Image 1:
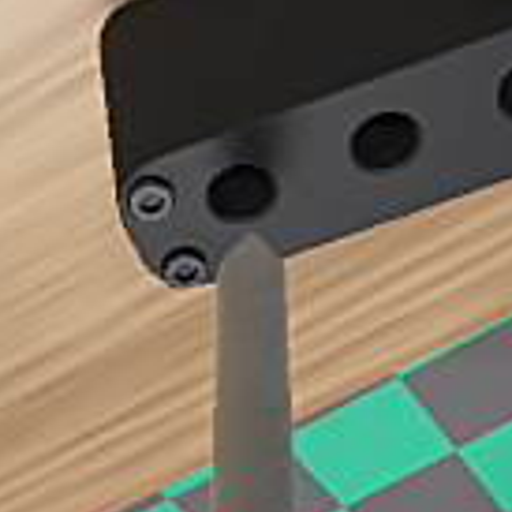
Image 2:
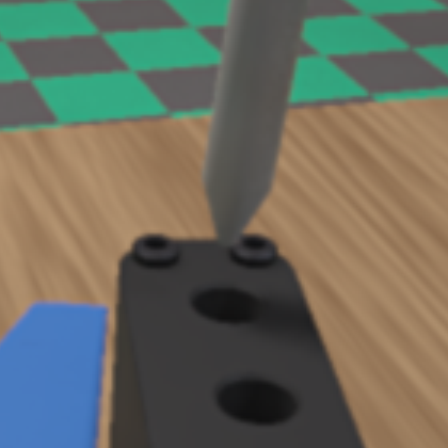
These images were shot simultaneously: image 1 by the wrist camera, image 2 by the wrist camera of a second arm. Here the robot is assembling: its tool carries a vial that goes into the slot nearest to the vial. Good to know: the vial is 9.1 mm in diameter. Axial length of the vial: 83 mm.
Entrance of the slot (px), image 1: (242, 194)
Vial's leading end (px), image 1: (251, 238)
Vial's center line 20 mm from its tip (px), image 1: (252, 331)
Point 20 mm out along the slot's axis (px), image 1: (264, 284)
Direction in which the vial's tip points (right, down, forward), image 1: [0.00, -0.61, 0.79]
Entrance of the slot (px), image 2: (228, 302)
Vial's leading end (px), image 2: (226, 243)
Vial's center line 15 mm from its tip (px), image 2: (246, 129)
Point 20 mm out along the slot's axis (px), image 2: (245, 163)
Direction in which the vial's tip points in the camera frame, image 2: [-0.12, 0.86, 0.50]
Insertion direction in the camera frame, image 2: [-0.05, 0.79, 0.61]
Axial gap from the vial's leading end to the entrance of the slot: 9 mm
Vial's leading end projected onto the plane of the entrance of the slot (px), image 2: (219, 300)
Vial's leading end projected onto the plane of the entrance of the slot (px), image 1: (242, 201)
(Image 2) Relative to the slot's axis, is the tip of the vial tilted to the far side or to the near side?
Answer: Near side
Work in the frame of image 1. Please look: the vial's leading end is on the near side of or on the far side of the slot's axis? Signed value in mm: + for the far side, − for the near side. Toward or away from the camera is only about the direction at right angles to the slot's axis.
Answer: 1
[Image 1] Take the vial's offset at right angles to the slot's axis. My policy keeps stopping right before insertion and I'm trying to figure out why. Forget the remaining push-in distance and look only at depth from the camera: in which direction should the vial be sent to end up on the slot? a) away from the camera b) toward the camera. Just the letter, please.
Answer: b
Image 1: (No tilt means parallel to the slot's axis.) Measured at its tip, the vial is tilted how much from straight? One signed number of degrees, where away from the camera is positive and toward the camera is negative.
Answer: +4°
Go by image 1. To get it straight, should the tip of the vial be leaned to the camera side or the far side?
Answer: Lean it 4° to the camera side.
